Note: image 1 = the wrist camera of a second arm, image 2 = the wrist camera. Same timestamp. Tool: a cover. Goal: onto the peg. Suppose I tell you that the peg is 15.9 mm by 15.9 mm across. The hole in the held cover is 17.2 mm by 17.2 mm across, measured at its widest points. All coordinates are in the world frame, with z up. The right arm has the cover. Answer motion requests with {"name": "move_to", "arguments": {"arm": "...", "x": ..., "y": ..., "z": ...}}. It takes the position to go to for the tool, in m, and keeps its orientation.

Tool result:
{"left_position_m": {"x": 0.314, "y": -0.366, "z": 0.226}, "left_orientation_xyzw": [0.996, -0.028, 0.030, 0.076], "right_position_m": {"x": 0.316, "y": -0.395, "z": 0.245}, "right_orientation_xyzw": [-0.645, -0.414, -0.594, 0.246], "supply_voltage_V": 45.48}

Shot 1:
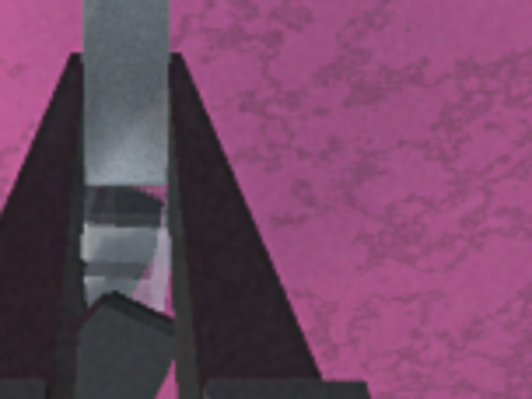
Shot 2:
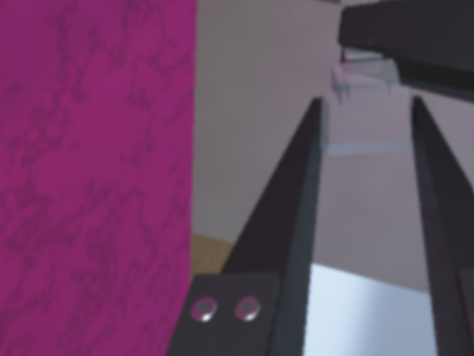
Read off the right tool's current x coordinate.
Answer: 0.316
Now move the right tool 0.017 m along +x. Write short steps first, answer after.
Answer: Now at {"x": 0.316, "y": -0.395, "z": 0.245}
Move by {"x": 0.017, "y": 0.000, "z": 0.000}
x: 0.316 + 0.017 = 0.333
y: -0.395 + 0.000 = -0.395
z: 0.245 + 0.000 = 0.245
Answer: {"name": "move_to", "arguments": {"arm": "right", "x": 0.333, "y": -0.395, "z": 0.245}}
